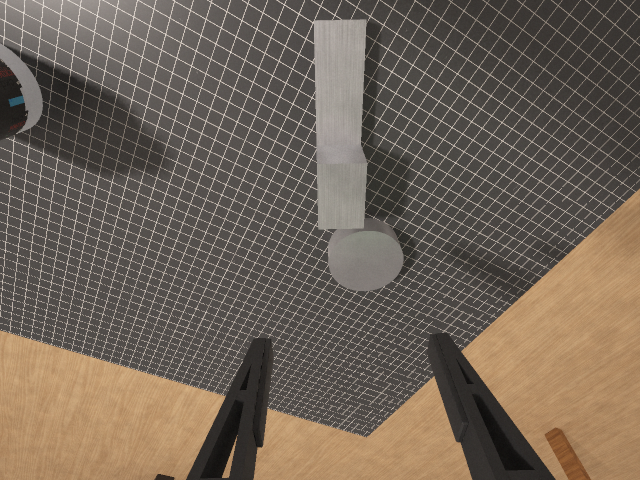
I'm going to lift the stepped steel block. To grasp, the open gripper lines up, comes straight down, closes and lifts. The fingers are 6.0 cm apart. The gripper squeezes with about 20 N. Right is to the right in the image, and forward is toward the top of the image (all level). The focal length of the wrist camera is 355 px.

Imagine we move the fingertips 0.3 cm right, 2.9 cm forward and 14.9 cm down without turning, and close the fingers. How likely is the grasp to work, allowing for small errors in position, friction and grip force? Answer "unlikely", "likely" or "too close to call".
likely

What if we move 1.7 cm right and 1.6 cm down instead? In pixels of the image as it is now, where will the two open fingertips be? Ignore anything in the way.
[315, 317] and [456, 313]

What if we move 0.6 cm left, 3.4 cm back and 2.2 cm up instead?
[258, 452] and [414, 448]

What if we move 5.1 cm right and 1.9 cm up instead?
[415, 390] and [590, 386]

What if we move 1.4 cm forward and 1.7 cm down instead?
[274, 290] and [422, 286]

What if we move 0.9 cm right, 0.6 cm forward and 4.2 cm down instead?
[299, 267] and [425, 264]

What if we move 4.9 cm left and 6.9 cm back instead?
[182, 444] and [305, 440]

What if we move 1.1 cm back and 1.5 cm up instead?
[270, 399] and [434, 394]
